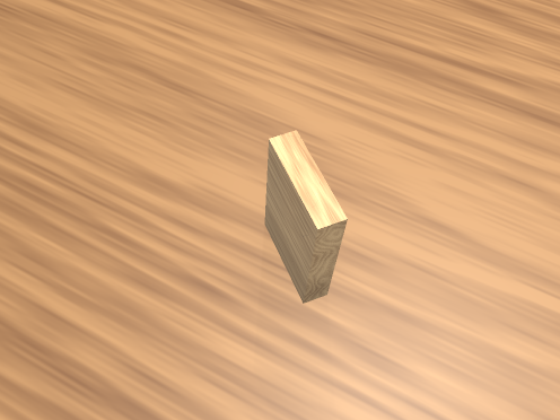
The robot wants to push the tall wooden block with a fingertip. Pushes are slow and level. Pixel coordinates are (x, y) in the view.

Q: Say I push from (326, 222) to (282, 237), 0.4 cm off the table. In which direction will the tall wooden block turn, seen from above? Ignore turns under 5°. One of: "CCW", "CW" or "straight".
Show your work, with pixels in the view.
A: In the view, it goes mostly left.
The center of mass is at (300, 222). Projected to the push's height, it's at (295, 254).
The push's line passes above the center of mass.
Pushing left, above the center of mass, turns it counterclockwise.
Answer: CCW
